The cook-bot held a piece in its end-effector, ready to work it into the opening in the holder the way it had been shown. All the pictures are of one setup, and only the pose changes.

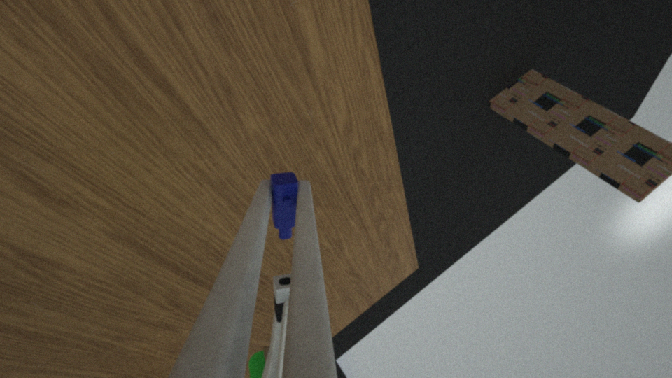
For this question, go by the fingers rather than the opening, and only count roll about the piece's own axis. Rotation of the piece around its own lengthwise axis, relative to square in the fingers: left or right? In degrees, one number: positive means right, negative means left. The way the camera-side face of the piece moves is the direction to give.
14

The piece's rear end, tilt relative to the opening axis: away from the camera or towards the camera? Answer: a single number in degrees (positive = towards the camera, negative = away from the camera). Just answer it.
0

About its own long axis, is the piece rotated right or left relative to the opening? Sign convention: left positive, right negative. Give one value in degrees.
0
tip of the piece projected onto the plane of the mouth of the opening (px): [286, 281]

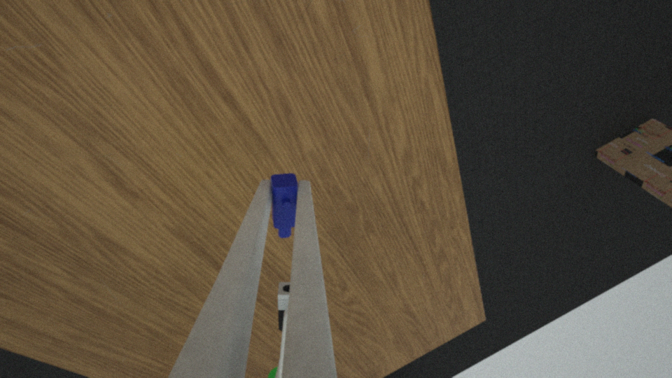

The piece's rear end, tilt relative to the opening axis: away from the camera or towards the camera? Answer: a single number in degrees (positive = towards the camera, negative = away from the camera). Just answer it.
9
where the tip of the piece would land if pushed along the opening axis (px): [285, 285]

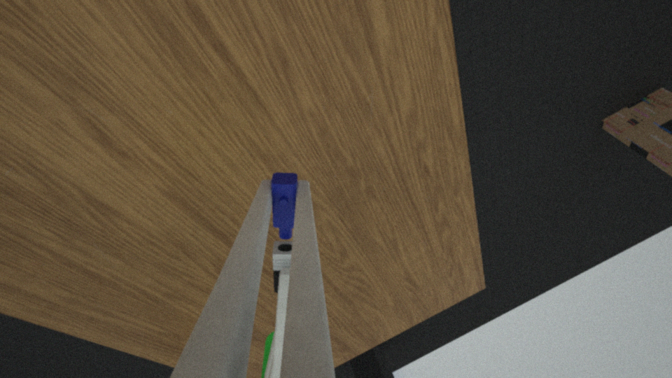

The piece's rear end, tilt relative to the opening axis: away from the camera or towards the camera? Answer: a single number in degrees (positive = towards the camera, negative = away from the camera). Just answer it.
0
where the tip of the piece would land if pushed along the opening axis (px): [285, 241]

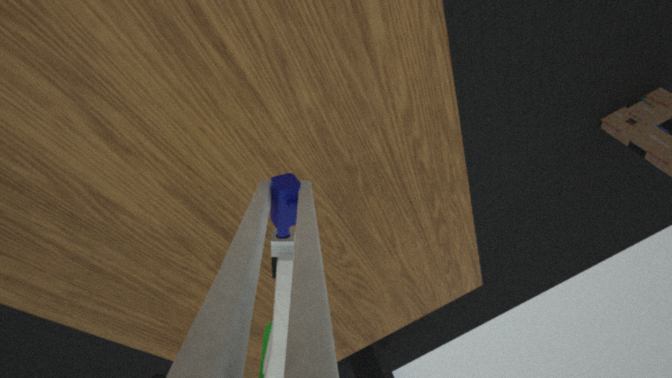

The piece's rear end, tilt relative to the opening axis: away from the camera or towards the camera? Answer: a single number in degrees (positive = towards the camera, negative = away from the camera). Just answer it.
7
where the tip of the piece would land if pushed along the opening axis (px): [283, 240]

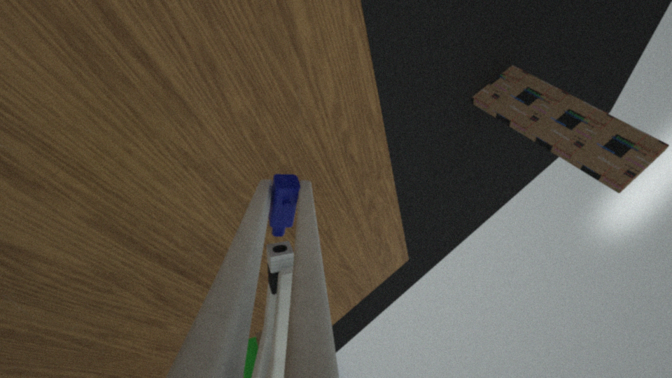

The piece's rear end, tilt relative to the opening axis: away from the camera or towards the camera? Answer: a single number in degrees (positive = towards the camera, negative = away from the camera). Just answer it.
8
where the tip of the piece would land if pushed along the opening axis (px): [278, 243]

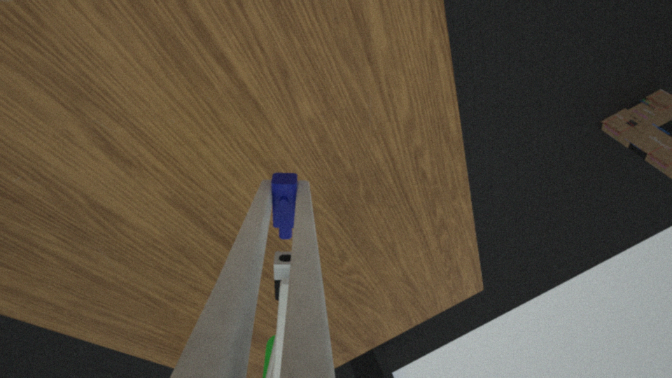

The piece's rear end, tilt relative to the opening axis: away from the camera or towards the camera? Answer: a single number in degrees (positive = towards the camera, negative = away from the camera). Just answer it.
0
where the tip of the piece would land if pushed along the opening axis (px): [286, 257]

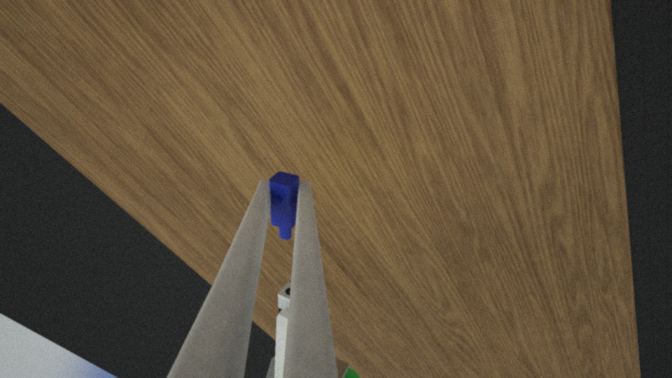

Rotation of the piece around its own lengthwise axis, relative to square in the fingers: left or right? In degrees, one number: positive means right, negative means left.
-24

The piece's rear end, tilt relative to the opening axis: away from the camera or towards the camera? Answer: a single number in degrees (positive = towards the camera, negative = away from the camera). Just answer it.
0

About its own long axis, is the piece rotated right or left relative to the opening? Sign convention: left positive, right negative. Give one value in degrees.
-6
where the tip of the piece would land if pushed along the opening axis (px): [286, 289]

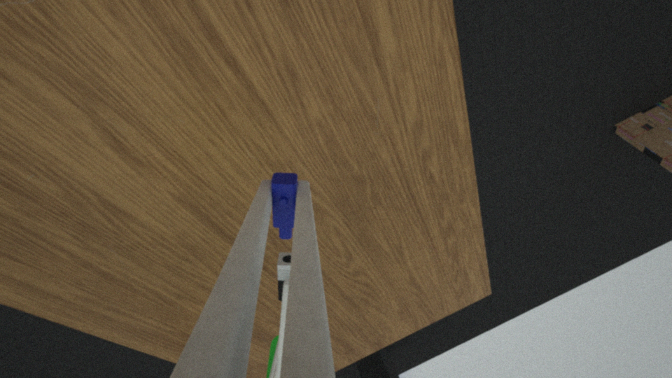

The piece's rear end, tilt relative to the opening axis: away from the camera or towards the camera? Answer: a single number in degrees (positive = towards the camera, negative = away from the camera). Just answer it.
0
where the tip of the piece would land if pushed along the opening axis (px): [286, 260]
